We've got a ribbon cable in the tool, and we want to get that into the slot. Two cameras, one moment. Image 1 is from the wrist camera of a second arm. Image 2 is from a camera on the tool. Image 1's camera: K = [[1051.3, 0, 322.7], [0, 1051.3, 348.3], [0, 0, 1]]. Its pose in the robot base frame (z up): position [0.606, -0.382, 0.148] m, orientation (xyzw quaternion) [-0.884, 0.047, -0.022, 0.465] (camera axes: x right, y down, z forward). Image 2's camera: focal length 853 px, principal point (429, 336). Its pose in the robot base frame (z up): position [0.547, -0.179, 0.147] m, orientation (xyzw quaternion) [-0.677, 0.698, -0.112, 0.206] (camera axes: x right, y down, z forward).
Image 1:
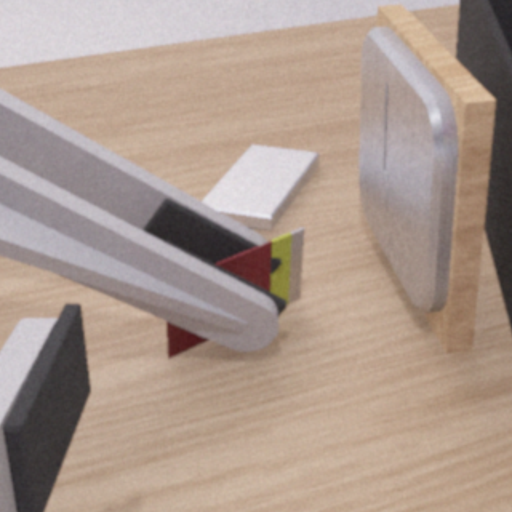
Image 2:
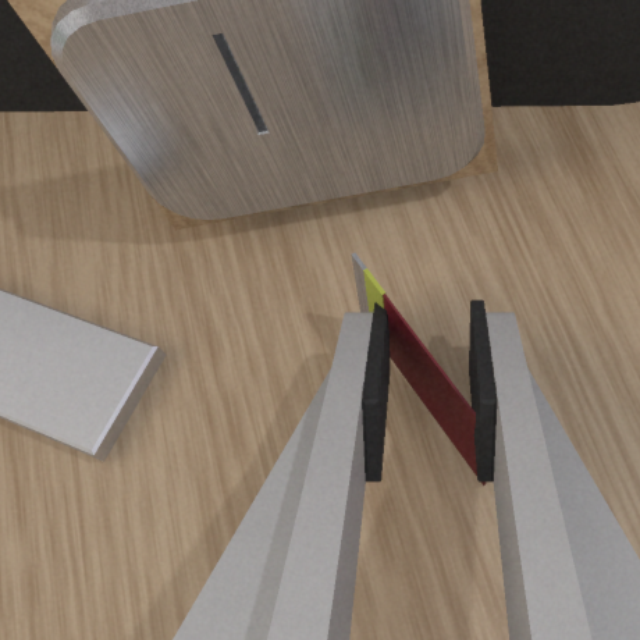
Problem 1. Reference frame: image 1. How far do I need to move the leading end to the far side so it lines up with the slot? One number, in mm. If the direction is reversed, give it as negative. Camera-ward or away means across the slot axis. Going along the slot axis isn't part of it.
-3.0
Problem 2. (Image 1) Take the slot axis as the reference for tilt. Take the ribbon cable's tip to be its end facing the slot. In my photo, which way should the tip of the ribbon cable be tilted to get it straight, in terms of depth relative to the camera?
Toward the camera
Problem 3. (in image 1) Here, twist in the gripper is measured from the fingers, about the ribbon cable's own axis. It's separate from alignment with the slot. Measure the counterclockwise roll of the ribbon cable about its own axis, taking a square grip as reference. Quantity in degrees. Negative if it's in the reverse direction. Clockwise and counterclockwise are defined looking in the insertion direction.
1
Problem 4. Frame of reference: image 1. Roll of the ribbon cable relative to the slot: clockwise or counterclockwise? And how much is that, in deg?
Clockwise, 8°
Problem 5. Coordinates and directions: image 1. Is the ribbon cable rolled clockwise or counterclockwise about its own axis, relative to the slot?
Clockwise
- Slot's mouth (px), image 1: (385, 129)
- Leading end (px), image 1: (301, 263)
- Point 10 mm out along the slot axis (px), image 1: (347, 133)
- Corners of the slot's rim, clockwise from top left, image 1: (386, 84), (387, 86), (385, 173), (383, 170)
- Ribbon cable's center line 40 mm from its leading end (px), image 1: (170, 321)
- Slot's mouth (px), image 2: (241, 87)
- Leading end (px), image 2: (358, 288)
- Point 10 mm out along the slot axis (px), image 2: (242, 134)
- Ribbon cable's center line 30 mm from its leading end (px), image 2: (450, 411)
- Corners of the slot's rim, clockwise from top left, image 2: (212, 36), (221, 34), (267, 132), (258, 133)
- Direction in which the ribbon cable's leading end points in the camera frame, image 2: [-0.55, -0.72, 0.41]
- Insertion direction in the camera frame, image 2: [-0.12, -0.88, 0.45]
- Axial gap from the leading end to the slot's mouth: 24.8 mm
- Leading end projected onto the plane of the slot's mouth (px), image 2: (348, 180)
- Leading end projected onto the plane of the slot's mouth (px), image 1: (394, 252)
